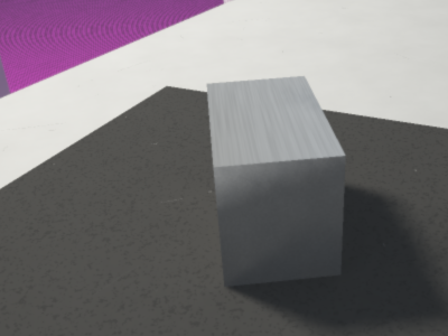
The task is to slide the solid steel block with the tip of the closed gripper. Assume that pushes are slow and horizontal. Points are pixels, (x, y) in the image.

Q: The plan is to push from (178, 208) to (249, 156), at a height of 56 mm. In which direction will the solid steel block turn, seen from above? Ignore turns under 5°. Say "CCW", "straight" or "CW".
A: CCW
